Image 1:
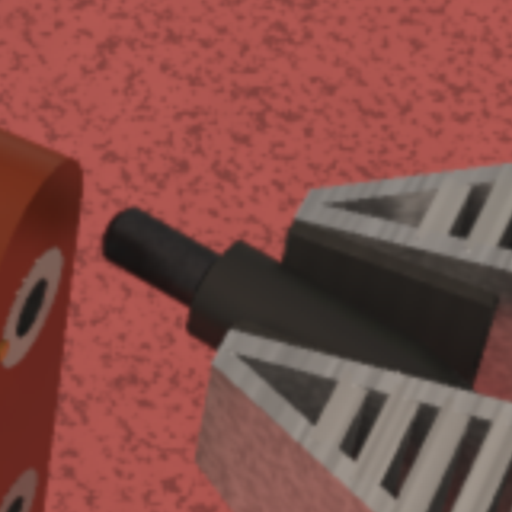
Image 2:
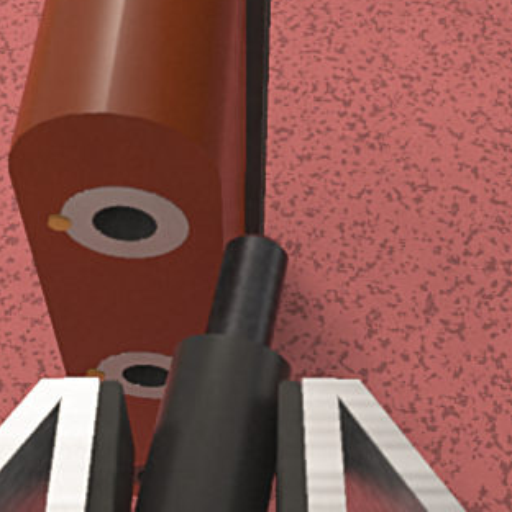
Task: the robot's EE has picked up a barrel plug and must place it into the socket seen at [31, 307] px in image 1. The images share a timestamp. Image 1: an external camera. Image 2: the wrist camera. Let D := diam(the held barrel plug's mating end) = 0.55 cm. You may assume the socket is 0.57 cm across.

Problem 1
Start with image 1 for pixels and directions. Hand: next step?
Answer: Swing the barrel plug's tail end 6 degrees toward the top of the picture and 5 degrees to the far side, pivoting on its tip. Move the barrel plug 9 mm toward the bottom of the picture and 7 mm to the near side. Then slide it straight in.
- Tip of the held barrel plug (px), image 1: (113, 228)
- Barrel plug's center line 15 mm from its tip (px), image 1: (255, 310)
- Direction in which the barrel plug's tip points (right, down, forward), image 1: [-0.81, -0.50, 0.31]
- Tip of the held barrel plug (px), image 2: (258, 245)
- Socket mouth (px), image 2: (124, 223)
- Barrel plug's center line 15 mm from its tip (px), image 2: (223, 410)
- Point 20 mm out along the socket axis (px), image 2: (92, 445)
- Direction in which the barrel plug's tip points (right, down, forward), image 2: [0.19, -0.77, 0.60]
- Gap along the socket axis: 2 mm
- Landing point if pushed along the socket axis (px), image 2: (259, 226)
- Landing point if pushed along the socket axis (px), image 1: (93, 220)
